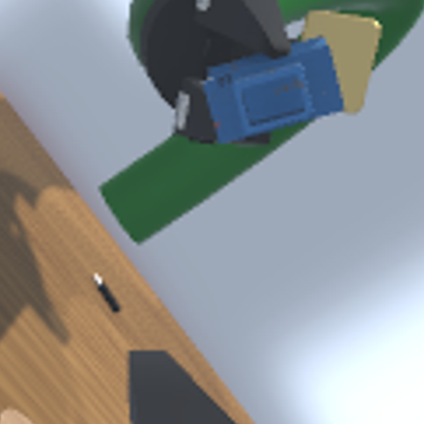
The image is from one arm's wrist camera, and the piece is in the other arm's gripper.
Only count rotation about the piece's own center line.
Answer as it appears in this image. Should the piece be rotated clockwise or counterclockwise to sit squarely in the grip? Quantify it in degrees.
clockwise, 27 degrees

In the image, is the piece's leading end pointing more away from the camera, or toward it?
toward

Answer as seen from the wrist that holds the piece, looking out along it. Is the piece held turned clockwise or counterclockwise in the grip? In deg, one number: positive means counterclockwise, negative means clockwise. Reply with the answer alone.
-27
